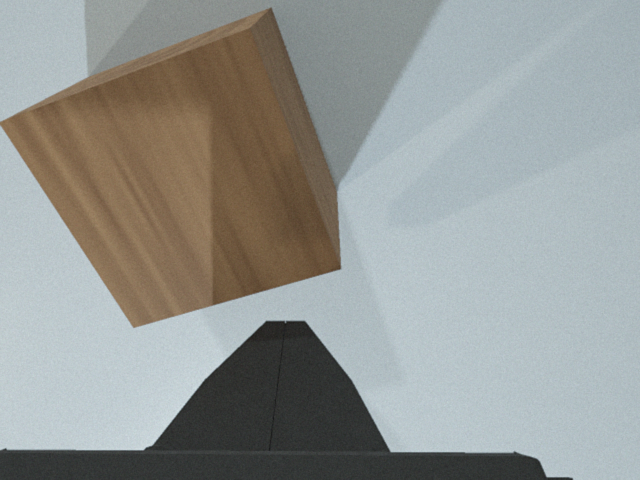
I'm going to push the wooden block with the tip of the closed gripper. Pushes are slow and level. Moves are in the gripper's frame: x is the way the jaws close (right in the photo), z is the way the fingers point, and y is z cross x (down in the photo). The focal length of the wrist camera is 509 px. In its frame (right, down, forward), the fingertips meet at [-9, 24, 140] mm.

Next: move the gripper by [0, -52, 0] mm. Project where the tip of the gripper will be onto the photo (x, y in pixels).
[280, 147]

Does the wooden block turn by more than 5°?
Yes.

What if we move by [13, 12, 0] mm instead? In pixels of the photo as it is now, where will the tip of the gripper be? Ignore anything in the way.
[332, 362]

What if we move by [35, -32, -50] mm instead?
[478, 370]

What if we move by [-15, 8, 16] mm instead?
[243, 314]

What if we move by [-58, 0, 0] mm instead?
[77, 327]

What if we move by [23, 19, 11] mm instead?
[363, 354]
